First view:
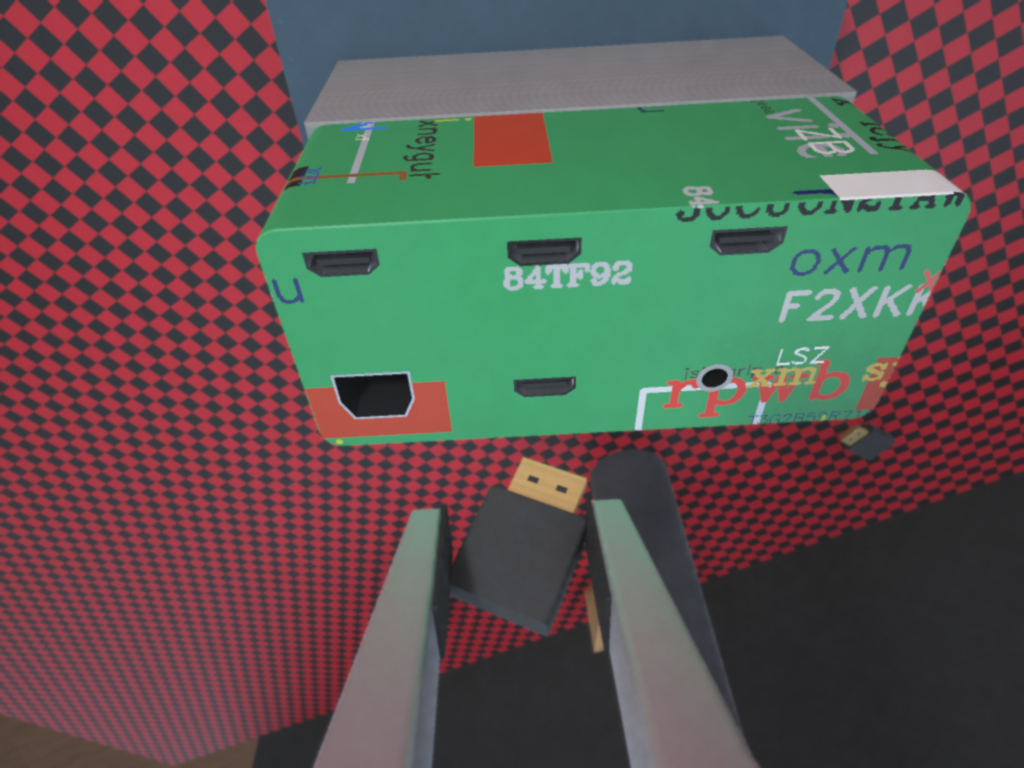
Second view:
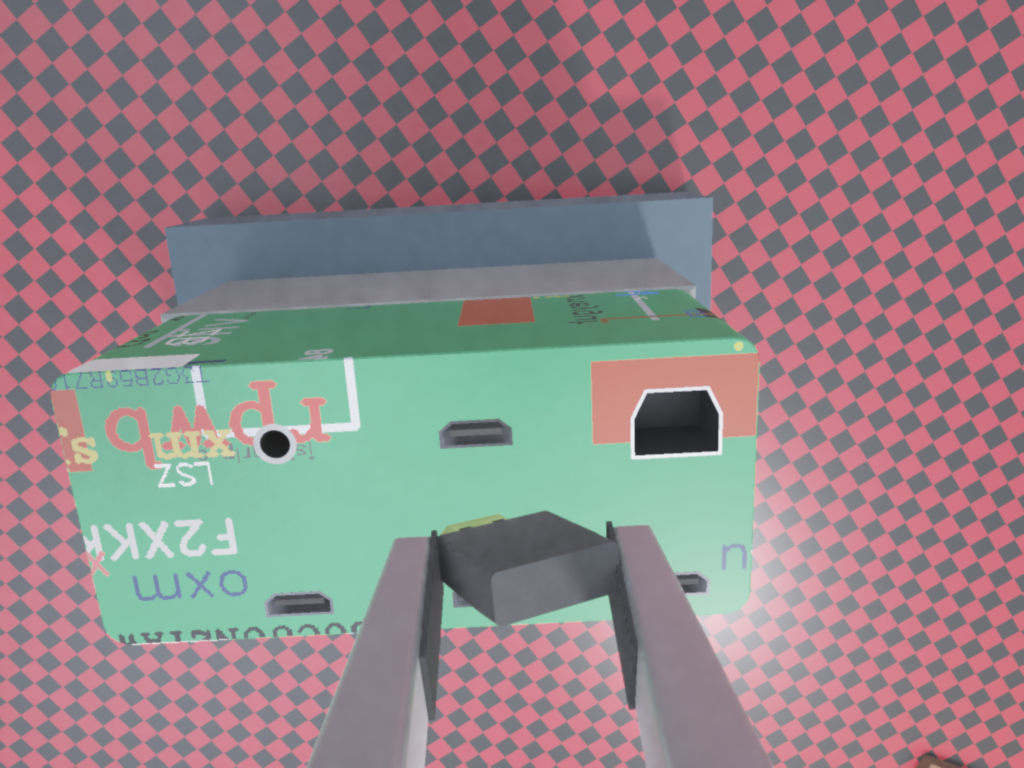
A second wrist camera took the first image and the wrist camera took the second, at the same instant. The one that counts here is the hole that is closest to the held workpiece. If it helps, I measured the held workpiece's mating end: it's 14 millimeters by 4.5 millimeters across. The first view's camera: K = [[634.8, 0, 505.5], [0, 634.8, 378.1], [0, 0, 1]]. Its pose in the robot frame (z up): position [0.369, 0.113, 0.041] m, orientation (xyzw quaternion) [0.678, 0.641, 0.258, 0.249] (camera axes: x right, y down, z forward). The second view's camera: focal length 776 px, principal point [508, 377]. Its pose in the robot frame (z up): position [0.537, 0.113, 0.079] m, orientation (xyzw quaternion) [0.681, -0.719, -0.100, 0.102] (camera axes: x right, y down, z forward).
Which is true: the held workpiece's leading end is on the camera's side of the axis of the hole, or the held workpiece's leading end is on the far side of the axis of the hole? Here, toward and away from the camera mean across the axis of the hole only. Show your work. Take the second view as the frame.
The second view: tip at [474, 531], hole at [475, 433]
The first view: tip at [555, 472], hole at [544, 387]
Let g be the gap along the axis, d the offset away from the second view's camera, and s the offset to the right in the second view
s ≈ 1.2 mm
In the second view it looks 17.1 mm out along the axis: 0.35 g + 0.94 d - 0.01 s = 17.1
In the first view it looks 17.9 mm out along the axis: 0.68 g - 0.71 d - 0.16 s = 17.9
Solving: g = 32.8 mm, d = 6.0 mm
Answer: Far side

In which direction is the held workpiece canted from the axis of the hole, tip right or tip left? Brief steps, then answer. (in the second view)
Tip at [474, 531]
30 mm back along its center line: [557, 581]
If it were straight, that would be at [466, 633]
The difference has a component of 86.7 px right
At about 7.13 px/mm, that's 86.7 / 7.13 = 12.2 mm
Its tail end leans asin(12.2 / 30) = 24° that way, so its tip points left
Answer: Left

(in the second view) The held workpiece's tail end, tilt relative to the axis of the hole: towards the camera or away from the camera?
Towards
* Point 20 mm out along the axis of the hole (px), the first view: [551, 446]
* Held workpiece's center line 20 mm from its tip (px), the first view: [518, 558]
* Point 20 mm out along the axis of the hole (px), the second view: [472, 470]
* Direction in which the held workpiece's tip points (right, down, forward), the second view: [-0.43, -0.06, 0.90]
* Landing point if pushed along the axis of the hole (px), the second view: [479, 459]
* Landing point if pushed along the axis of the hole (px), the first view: [543, 369]
